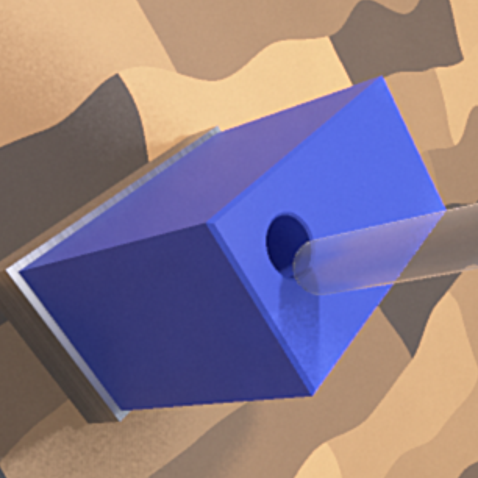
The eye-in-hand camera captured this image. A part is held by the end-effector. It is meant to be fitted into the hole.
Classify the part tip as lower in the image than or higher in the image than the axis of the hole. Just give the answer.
Lower
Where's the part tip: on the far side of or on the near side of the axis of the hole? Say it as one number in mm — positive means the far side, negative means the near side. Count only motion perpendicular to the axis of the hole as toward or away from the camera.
0.9
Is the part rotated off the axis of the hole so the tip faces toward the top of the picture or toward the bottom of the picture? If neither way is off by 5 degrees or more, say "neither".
neither
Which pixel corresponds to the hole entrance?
(291, 245)
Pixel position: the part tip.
(301, 271)
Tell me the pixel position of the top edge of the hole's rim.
(284, 214)
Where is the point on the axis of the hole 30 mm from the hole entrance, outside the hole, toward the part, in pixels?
(455, 210)
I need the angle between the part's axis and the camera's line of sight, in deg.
48 degrees
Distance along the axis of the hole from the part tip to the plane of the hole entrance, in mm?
0.2 mm
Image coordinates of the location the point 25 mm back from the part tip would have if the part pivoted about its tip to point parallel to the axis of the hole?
(434, 245)
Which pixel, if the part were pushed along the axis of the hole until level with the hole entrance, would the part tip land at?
(300, 271)
